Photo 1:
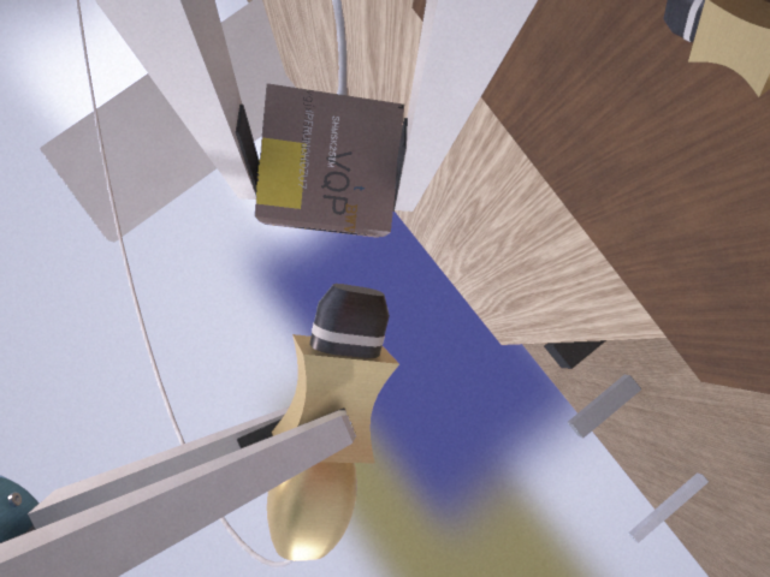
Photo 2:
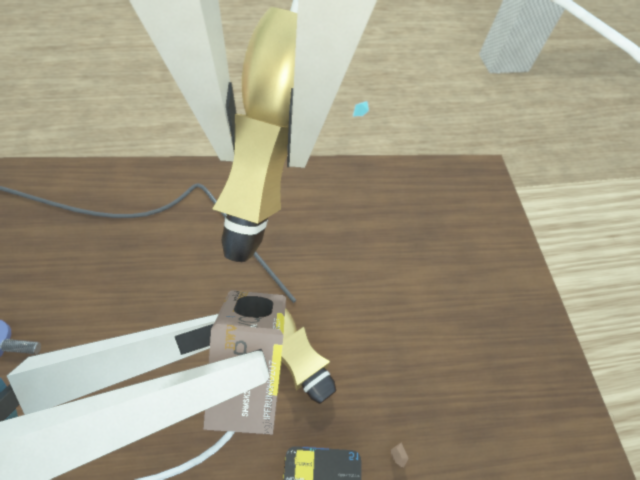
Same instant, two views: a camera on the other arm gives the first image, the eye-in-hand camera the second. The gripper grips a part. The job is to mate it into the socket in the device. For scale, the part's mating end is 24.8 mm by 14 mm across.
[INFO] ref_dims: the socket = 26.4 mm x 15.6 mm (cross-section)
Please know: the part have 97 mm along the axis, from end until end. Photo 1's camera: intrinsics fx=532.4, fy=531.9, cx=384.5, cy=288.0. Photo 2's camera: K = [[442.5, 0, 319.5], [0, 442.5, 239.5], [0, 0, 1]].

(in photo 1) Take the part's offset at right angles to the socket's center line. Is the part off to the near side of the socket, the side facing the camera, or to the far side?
near
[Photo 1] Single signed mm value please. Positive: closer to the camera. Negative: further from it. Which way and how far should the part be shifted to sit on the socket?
-8
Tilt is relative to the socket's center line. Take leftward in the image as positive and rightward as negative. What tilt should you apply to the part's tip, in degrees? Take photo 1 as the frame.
6°
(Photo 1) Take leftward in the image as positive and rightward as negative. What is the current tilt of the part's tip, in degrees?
-6°
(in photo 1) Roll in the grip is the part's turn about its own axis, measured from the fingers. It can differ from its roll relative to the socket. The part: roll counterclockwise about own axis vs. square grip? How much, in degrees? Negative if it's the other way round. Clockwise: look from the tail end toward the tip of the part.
-14
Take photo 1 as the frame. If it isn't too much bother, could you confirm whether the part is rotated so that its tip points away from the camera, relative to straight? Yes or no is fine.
No
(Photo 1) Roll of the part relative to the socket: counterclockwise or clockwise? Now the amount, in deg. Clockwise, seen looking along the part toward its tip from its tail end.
13° clockwise
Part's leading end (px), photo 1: (358, 289)
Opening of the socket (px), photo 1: (328, 230)
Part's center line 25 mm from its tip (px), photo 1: (342, 359)
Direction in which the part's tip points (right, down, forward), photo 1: [0.23, -0.96, -0.18]
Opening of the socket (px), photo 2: (254, 306)
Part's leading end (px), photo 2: (239, 255)
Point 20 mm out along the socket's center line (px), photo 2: (258, 259)
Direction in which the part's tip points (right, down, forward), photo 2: [-0.26, 0.93, 0.27]
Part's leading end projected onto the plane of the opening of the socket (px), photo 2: (235, 295)
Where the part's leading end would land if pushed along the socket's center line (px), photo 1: (364, 234)
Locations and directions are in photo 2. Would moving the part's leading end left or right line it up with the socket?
Right
